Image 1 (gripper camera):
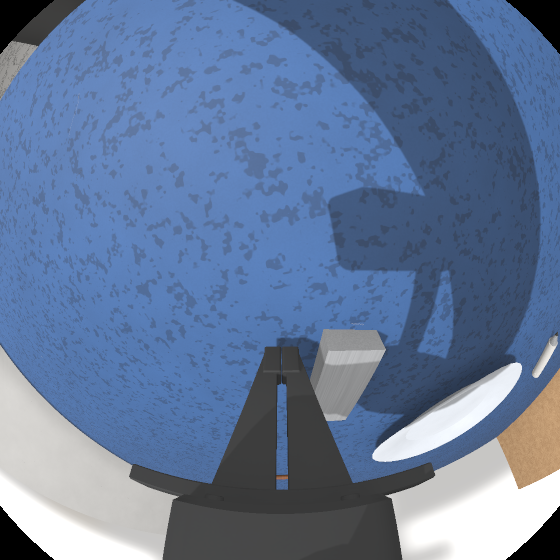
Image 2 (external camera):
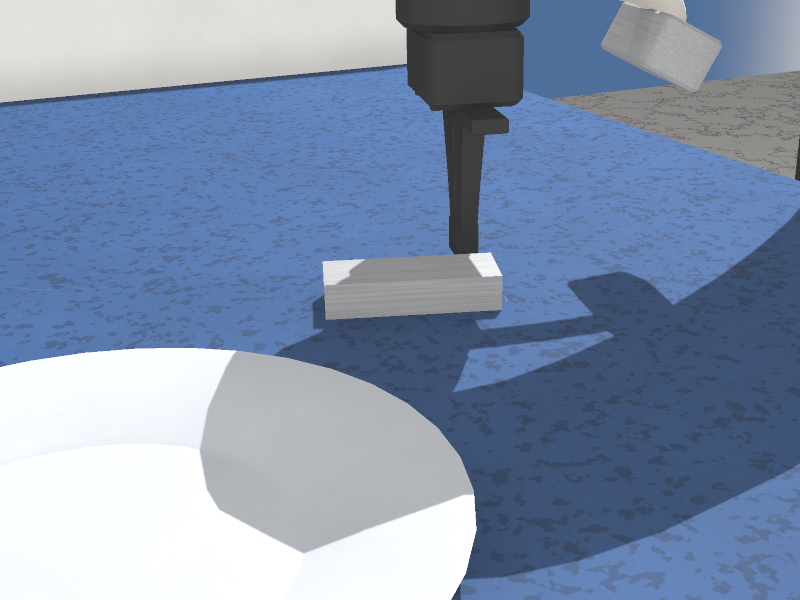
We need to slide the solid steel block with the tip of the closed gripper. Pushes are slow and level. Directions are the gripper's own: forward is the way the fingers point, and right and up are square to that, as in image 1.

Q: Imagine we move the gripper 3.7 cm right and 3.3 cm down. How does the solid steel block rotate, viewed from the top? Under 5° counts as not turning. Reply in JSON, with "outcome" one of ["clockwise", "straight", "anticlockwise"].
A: {"outcome": "clockwise"}
